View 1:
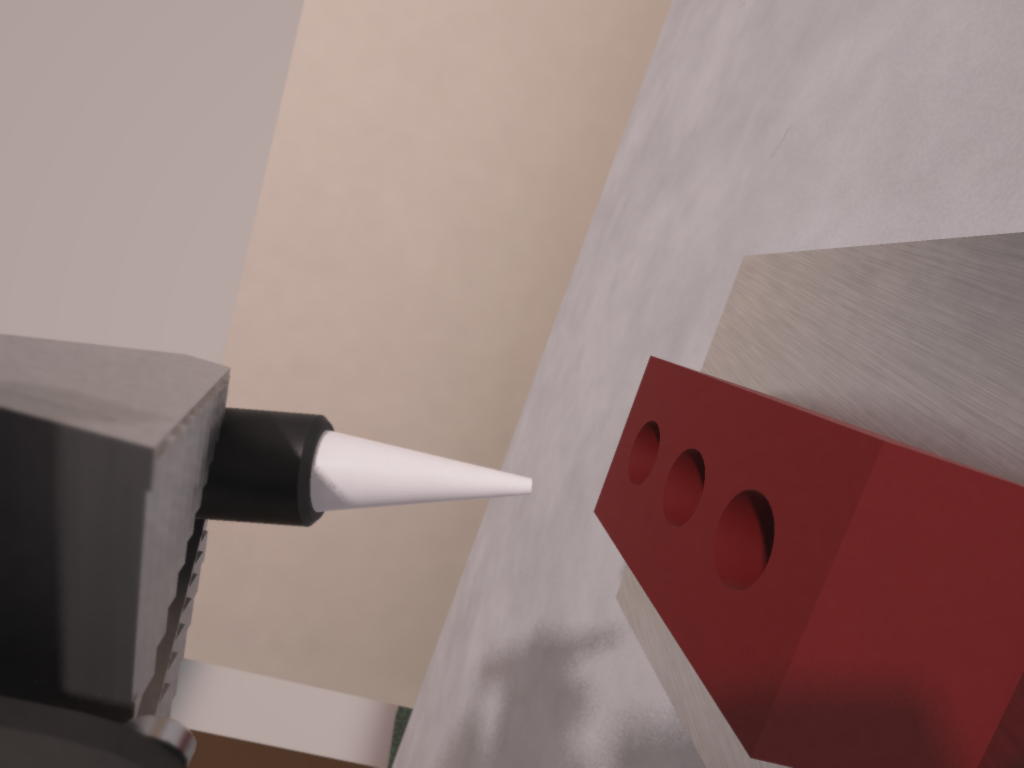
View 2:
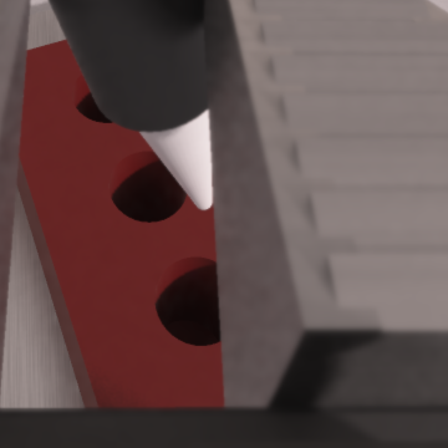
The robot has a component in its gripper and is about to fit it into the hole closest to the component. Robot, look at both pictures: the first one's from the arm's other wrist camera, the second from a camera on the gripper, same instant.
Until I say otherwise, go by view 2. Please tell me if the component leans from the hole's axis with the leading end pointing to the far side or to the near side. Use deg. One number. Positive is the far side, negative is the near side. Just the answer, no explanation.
3.6
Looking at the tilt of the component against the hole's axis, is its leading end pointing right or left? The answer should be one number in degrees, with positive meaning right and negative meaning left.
14.2
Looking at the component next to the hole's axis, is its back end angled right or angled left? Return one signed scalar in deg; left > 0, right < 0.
14.2
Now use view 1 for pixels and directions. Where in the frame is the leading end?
x=531, y=486
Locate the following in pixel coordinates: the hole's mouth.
x=742, y=538
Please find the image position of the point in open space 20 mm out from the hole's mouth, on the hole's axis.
x=619, y=503
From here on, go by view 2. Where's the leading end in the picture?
x=203, y=202
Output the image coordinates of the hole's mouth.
x=198, y=299
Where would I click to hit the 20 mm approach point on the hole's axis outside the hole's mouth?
x=209, y=247
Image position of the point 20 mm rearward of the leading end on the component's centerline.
x=176, y=123
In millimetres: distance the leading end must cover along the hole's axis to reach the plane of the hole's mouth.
32.8 mm
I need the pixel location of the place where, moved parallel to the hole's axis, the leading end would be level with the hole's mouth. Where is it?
x=187, y=296
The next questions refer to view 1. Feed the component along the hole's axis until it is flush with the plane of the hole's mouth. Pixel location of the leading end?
x=734, y=545
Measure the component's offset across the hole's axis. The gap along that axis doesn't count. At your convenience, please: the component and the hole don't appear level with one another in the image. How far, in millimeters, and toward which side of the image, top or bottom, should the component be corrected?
Toward the top, 1.2 mm
